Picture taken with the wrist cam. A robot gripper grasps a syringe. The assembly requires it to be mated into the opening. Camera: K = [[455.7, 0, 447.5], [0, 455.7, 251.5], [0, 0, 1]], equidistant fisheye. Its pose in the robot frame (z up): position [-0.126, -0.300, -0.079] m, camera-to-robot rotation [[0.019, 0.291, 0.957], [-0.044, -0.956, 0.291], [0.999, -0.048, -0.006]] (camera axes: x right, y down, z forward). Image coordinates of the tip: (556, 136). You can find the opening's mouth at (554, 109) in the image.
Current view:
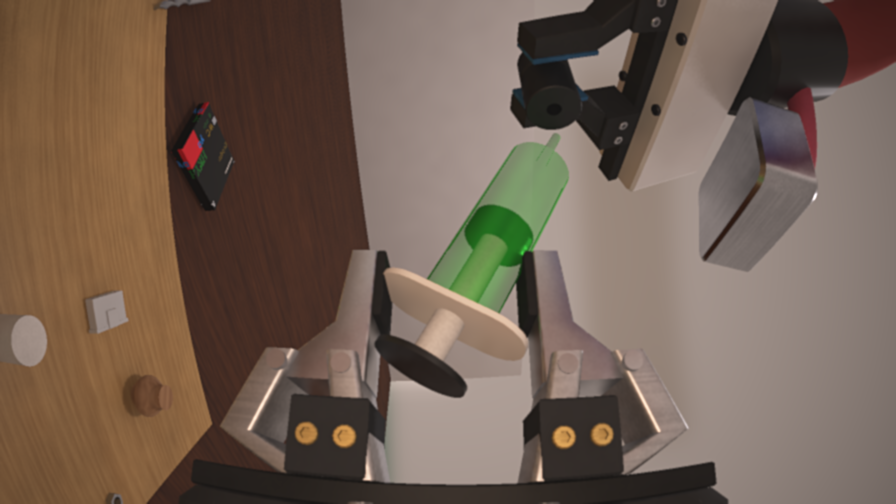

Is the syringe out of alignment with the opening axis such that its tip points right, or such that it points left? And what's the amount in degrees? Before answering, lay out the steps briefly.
Tip at (556, 136)
50 mm back along its center line: (492, 246)
If it were straight, that would be at (581, 265)
The difference has a component of 83.2 px left
At about 3.77 px/mm, that's 83.2 / 3.77 = 22.1 mm
Its back end leans asin(22.1 / 50) = 26° that way, so its tip points right
Answer: Right, 26 degrees
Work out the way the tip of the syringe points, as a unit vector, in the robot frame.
[0.26, 0.82, 0.51]
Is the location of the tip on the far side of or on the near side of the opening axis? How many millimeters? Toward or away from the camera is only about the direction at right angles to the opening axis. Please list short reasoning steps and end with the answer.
Tip at (556, 136), opening at (554, 109)
Gap along the axis ≈ 0.8 mm
Pushed straight in, it lands at (556, 134)
Its miss has a component of 25.2 px to the far side
Scale that way ≈ 2.3 px/mm
Offset = 25.2 / 2.3 = 11.0 mm
Answer: Far side, 11.0 mm
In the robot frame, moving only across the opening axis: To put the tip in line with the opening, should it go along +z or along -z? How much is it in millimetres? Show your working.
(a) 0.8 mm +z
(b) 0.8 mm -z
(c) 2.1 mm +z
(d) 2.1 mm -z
Move right ≈ 1.2 mm, along [-0.31, 0.04, 0.95]
Move to the far side ≈ -10.9 mm, along [0.91, -0.28, 0.30]
z: 1.2 × 0.95 + -10.9 × 0.3 = -2.1 mm
Answer: d
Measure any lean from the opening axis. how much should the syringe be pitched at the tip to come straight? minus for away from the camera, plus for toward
+10°
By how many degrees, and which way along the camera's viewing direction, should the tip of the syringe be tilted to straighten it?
10° toward the camera
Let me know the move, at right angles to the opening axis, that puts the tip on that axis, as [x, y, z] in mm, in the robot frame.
[-10.3, 3.2, -2.2]
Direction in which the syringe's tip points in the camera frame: [0.48, -0.73, 0.49]
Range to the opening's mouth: 14.7 cm
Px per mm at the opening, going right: 3.1
